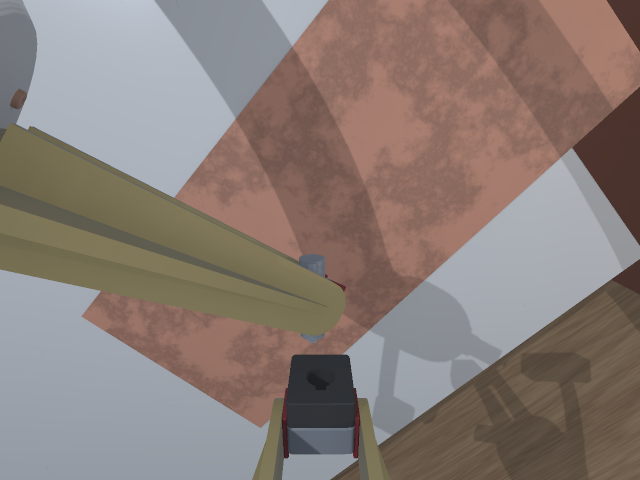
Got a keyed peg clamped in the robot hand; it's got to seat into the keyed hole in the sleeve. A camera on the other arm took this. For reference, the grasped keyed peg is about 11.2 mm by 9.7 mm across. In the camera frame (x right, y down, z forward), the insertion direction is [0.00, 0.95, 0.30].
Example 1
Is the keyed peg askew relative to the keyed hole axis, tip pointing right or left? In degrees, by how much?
0 deg

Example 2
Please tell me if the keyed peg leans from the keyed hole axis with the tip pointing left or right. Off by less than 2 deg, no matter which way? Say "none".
none

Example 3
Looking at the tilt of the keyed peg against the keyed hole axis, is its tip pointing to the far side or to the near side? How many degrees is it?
near side, 2 deg

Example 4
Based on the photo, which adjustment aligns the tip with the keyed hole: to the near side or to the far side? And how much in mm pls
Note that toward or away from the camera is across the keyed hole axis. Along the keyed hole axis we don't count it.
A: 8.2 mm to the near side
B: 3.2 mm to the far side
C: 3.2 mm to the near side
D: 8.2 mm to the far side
A

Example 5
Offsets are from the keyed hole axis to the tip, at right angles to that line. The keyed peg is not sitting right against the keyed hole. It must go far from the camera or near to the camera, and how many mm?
Near to the camera, by 8.2 mm.
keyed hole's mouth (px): x=320, y=376
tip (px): x=312, y=333
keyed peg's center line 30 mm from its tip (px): x=312, y=262
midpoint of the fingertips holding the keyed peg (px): x=324, y=303
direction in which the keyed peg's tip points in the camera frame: [0.00, 0.96, 0.27]
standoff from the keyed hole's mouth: 13.5 mm
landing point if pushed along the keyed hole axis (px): x=313, y=362
